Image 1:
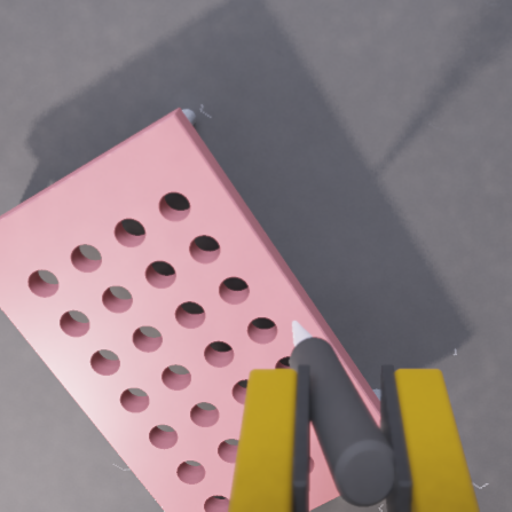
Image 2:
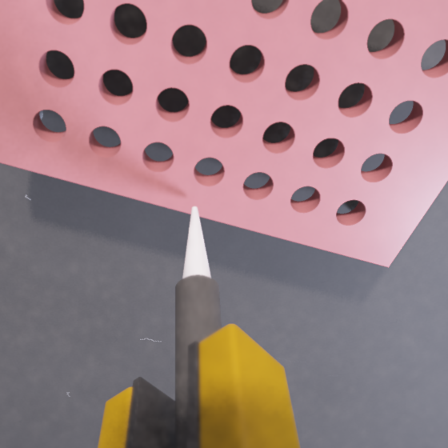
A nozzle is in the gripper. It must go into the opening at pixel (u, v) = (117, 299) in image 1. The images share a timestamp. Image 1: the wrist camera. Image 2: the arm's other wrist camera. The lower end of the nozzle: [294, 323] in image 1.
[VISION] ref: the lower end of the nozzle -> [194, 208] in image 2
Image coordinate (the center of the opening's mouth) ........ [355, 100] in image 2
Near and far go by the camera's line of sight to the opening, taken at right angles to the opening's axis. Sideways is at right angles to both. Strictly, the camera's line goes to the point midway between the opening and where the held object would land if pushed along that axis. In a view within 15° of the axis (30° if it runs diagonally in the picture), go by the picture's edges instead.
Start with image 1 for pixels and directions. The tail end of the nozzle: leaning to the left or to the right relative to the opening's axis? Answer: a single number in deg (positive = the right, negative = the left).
6

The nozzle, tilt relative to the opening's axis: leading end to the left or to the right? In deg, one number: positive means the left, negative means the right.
6

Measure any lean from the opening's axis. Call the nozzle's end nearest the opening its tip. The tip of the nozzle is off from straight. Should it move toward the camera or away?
toward

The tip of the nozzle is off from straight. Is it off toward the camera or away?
away
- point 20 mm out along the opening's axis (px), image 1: [91, 347]
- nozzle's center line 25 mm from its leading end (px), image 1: [312, 360]
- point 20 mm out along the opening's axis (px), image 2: [382, 132]
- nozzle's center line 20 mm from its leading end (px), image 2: [196, 272]
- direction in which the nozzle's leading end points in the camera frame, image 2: [-0.02, -0.83, 0.56]
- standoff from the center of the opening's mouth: 3.0 mm
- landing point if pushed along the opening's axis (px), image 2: [194, 202]
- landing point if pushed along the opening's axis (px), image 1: [295, 316]
